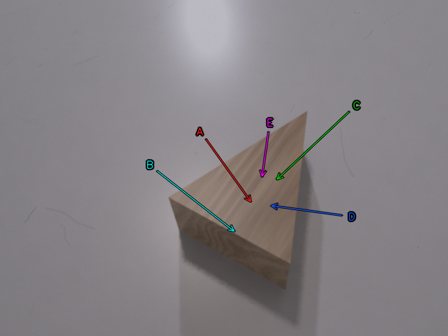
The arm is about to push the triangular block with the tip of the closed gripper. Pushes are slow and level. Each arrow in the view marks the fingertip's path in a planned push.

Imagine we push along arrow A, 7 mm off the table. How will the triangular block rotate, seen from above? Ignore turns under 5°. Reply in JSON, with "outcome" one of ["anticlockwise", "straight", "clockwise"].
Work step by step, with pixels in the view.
The push goes from (206, 139) to (250, 201).
In the view, it goes mostly down.
The center of mass is at (257, 201). Projected to the push's height, it's at (257, 210).
The push's line passes through the center of mass.
Pushing down, through the center of mass, slides it with almost no turn.
Answer: {"outcome": "straight"}
